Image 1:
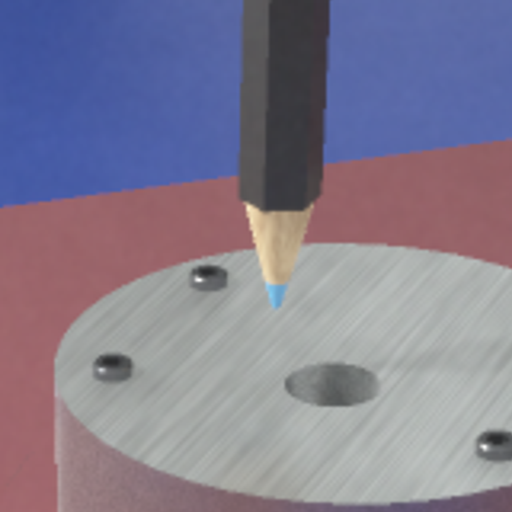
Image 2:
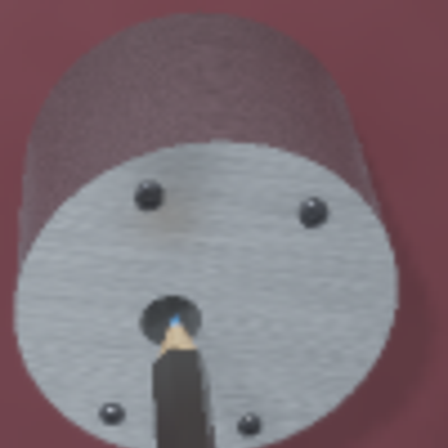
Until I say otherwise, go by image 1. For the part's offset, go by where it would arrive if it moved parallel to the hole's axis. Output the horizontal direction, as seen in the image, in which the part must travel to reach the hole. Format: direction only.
right
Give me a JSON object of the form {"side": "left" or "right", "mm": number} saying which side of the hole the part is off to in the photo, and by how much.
{"side": "left", "mm": 7.7}
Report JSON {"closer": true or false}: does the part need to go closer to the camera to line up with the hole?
{"closer": true}
